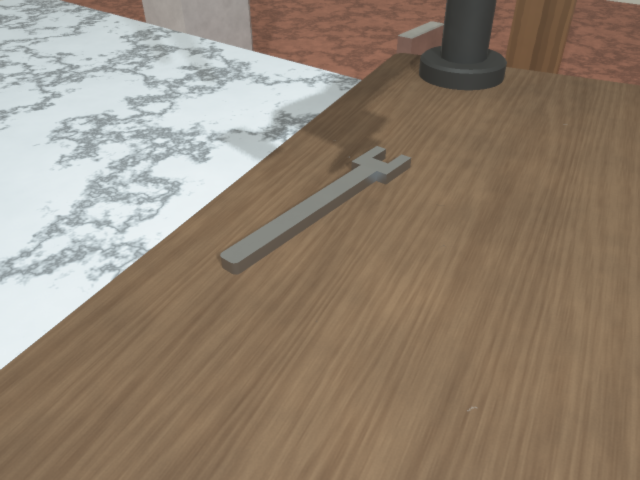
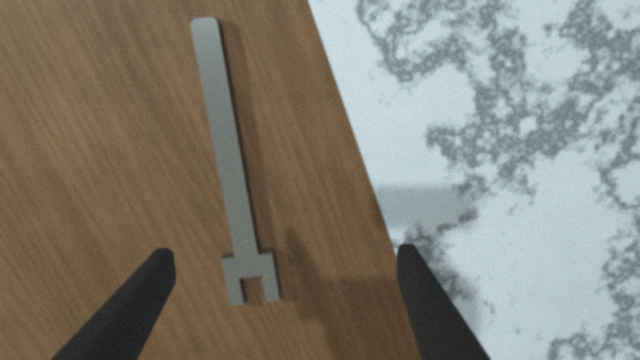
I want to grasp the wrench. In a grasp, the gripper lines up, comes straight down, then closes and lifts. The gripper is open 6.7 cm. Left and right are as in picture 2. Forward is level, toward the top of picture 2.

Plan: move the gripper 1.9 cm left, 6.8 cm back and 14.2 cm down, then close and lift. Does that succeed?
No.
